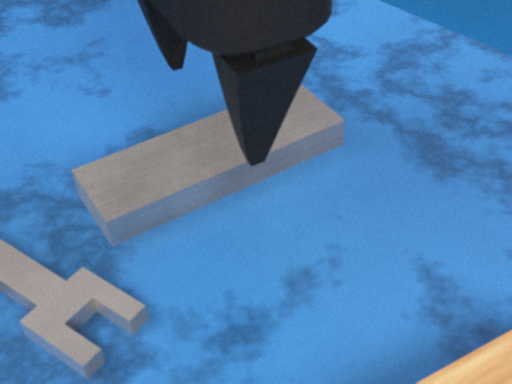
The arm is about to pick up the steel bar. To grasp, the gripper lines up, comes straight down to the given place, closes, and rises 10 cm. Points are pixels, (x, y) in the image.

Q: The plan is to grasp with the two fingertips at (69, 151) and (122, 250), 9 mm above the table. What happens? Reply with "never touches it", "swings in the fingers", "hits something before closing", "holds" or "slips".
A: swings in the fingers
